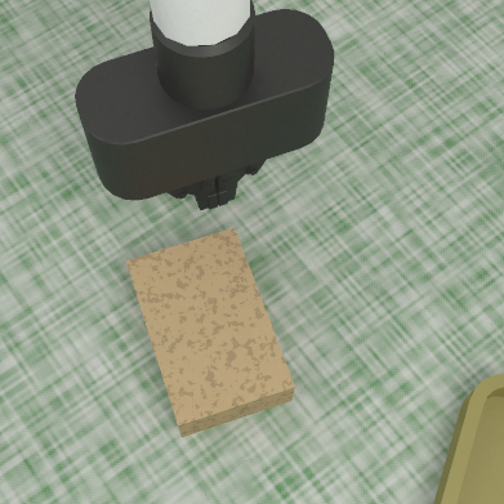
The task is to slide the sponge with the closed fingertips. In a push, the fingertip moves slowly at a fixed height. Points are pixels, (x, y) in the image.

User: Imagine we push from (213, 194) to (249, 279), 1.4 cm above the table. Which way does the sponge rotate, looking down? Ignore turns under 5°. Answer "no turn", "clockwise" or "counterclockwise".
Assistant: clockwise
